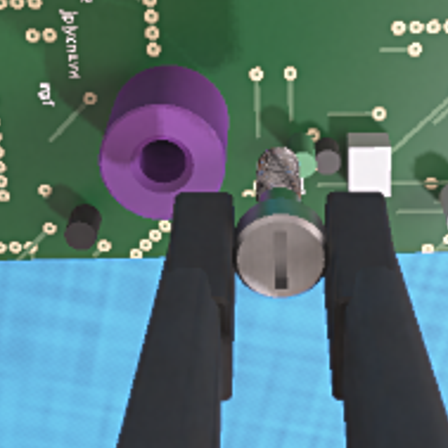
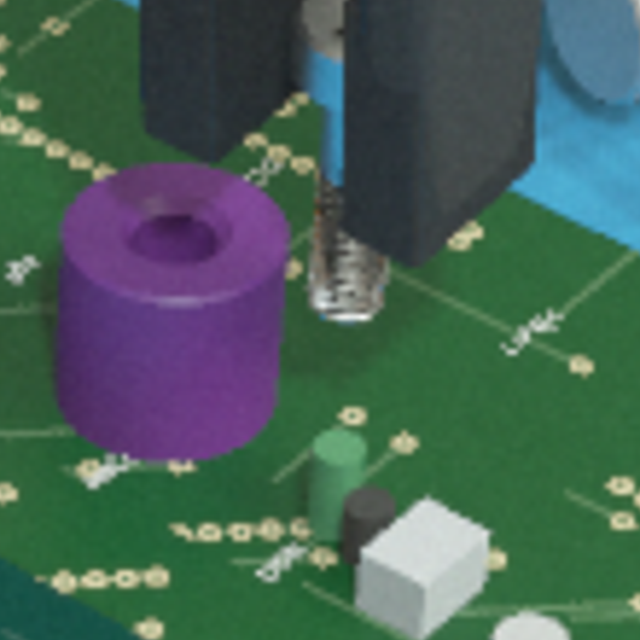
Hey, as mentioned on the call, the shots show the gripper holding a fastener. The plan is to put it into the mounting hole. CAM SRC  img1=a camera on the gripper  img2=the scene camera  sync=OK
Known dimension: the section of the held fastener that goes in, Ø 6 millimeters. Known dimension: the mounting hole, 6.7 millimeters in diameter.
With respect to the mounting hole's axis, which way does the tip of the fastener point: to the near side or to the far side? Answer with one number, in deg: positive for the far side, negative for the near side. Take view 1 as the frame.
0

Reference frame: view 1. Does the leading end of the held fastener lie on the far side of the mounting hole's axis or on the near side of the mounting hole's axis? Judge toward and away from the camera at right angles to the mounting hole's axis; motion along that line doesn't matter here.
near side

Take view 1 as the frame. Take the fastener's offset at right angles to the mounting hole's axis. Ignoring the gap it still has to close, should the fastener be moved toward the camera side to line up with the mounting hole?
No
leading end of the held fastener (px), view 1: (278, 165)
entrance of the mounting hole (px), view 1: (161, 164)
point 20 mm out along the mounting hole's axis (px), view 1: (149, 231)
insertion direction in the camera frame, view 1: [0.00, -0.45, 0.89]
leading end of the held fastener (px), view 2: (345, 299)
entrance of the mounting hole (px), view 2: (175, 229)
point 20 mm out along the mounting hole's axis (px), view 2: (189, 20)
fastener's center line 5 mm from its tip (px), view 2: (349, 248)
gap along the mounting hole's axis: 1.4 mm
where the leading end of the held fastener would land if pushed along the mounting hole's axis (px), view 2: (343, 313)
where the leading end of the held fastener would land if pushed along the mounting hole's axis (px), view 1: (277, 161)
